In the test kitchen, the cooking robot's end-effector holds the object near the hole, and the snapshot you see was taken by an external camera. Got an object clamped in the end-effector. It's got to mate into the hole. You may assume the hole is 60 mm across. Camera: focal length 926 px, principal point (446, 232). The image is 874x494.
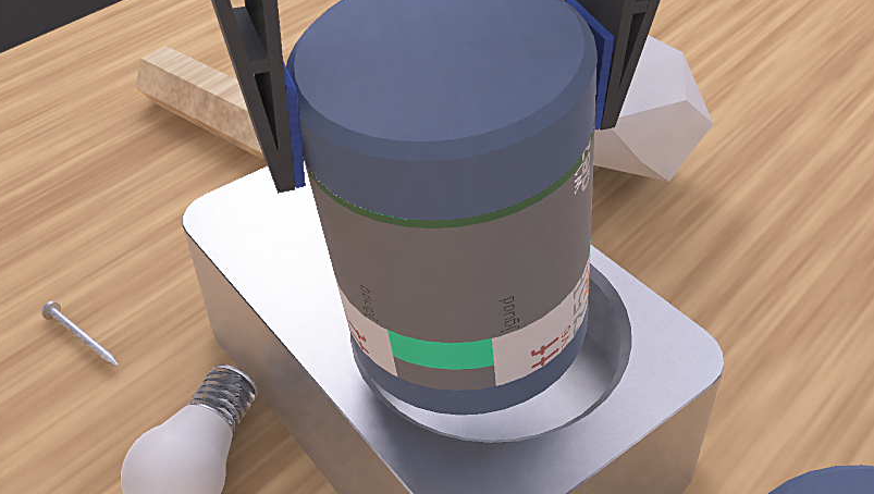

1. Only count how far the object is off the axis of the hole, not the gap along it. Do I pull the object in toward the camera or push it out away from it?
Push it out away from the camera, 7 mm.
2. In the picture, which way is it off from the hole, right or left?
left
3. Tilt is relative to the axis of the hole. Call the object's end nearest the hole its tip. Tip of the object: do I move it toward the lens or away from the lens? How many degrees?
Toward the lens, 4.2°
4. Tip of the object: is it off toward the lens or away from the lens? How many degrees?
Away from the lens, 4.2°
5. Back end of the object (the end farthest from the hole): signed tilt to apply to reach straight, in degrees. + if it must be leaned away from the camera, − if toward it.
4.2°
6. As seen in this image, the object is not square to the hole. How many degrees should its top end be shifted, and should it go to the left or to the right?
3.9 degrees, to the right
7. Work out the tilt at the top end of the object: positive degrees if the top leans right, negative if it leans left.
-3.9°
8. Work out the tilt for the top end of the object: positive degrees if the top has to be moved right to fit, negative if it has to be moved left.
+3.9°
